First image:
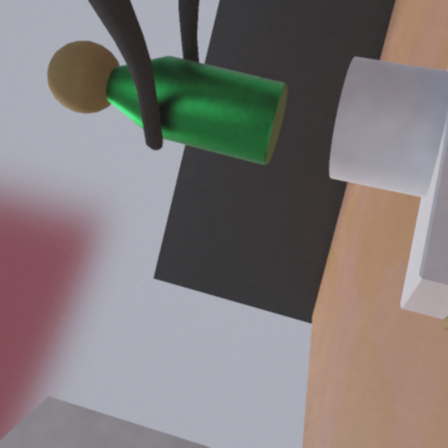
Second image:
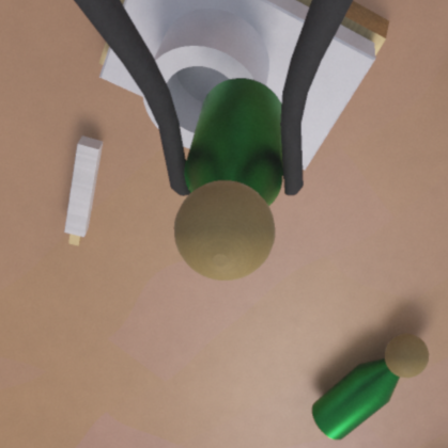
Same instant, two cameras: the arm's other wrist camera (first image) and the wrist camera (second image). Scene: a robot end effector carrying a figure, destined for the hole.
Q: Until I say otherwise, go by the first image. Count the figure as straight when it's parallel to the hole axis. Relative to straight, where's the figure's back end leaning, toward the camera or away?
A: It's leaning toward the camera.
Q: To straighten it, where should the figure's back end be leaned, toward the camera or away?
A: It should be leaned away from the camera.
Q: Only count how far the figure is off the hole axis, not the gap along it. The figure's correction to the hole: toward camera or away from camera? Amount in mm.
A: Away from camera, 13.3 mm.
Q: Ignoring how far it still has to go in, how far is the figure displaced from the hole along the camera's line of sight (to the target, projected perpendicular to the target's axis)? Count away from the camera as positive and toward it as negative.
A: -13.3 mm
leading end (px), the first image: (277, 124)
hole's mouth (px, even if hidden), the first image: (343, 118)
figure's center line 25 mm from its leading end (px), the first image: (185, 102)
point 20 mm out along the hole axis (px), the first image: (273, 105)
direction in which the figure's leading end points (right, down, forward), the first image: [0.96, 0.25, -0.12]
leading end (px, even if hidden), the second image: (243, 117)
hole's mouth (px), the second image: (202, 102)
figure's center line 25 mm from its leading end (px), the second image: (236, 162)
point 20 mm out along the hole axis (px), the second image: (190, 140)
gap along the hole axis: 15.0 mm
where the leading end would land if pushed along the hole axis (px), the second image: (249, 89)
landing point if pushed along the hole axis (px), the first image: (334, 135)
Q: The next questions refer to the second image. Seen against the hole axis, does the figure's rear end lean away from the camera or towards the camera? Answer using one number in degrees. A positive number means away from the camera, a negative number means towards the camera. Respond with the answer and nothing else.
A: -7.3
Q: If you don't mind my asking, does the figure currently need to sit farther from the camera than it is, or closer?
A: farther
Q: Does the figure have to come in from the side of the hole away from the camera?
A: No
